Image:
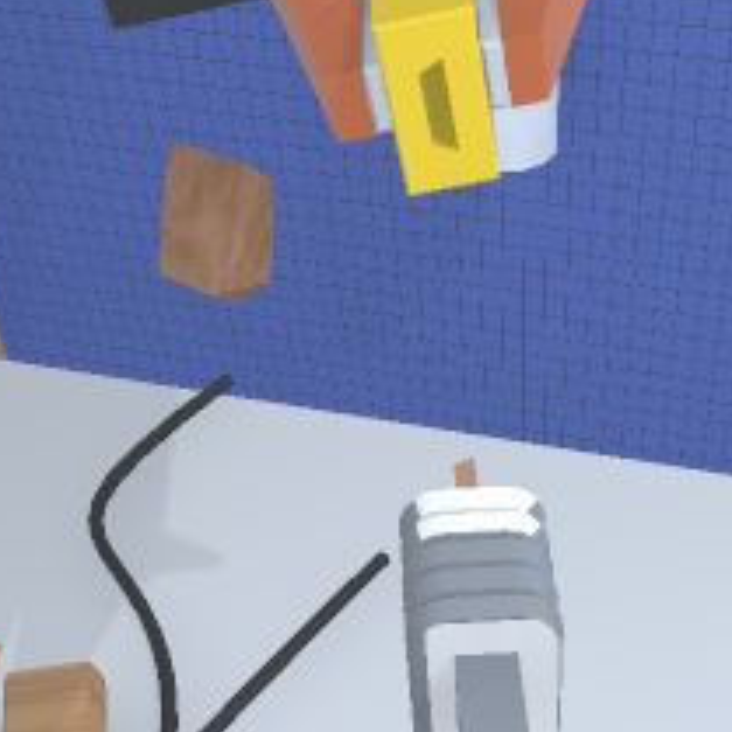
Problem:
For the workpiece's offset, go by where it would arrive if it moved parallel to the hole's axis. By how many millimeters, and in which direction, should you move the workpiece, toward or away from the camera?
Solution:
10.1 mm toward the camera
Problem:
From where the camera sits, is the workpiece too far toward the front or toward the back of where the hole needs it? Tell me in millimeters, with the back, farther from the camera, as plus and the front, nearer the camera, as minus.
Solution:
+10.1 mm
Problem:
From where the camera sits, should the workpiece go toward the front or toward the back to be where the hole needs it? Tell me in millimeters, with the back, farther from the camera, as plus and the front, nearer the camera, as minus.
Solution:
-10.1 mm
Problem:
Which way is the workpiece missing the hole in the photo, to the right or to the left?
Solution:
It's missing it to the right.
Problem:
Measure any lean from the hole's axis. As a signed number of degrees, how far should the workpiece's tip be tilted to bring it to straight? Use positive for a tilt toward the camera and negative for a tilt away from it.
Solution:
+1.7°
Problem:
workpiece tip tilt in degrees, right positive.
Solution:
-1.8
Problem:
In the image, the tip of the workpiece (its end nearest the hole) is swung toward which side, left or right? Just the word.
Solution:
left
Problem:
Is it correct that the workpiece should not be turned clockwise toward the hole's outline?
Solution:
Yes
